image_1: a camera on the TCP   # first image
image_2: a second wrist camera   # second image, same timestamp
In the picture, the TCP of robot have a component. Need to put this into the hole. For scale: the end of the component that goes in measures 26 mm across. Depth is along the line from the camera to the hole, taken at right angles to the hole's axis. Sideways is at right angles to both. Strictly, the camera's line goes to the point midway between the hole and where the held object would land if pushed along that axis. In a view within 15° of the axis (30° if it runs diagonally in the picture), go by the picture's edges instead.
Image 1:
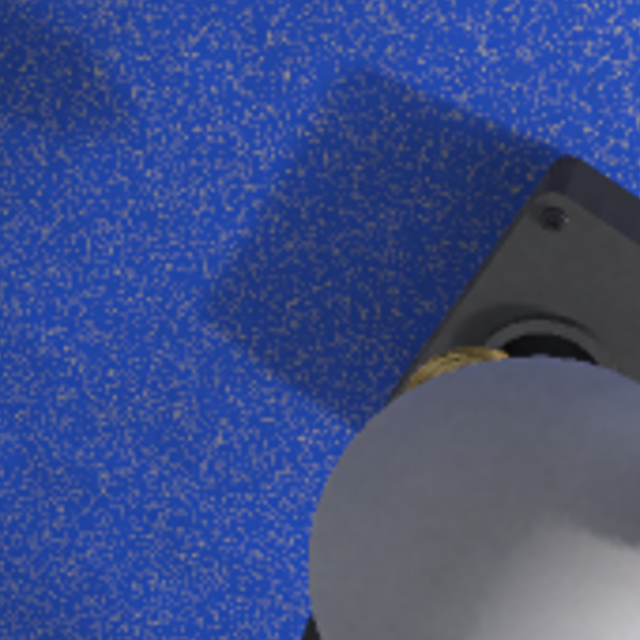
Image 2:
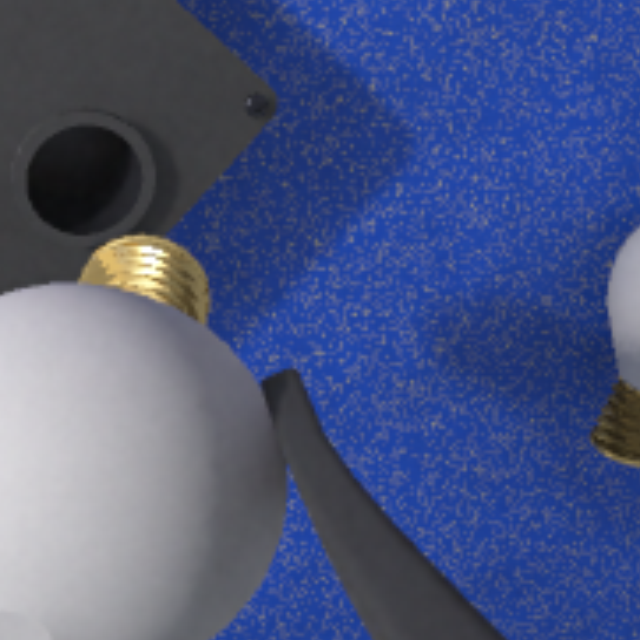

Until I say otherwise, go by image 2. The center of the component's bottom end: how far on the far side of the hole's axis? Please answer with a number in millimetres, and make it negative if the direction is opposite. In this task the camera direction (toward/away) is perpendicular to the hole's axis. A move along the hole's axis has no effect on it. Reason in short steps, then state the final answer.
Image 2: leading end at (147, 288), hole at (84, 181)
Image 1: leading end at (468, 405), hole at (544, 385)
Let g be the gap along the axis, d the offset away from image 2's camera, and s the offset to the right in image 2
s ≈ 2.2 mm
In image 2 it looks 24.9 mm out along the axis: 0.34 g + 0.94 d - 0.01 s = 24.9
In image 1 it looks 8.0 mm out along the axis: 0.51 g - 0.59 d + 0.63 s = 8.0
Solving: g = 30.8 mm, d = 15.4 mm
Answer: 15.4
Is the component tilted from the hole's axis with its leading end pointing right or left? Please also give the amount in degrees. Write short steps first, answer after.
Leading end at (147, 288)
50 mm back along its center line: (90, 441)
If it were straight, that would be at (215, 422)
The difference has a component of 121.0 px left
At about 6.65 px/mm, that's 121.0 / 6.65 = 18.2 mm
Its back end leans asin(18.2 / 50) = 21° that way, so its leading end points right
Answer: right, 21 degrees
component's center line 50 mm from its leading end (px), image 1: (518, 534)
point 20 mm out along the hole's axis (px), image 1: (530, 431)
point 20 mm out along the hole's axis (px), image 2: (98, 211)
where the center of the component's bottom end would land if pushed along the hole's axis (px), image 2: (119, 233)
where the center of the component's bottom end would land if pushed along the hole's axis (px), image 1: (498, 335)
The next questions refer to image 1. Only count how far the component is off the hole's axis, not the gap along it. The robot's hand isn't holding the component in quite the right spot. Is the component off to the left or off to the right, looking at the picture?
It's off to the left.
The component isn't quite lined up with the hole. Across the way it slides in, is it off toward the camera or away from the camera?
toward
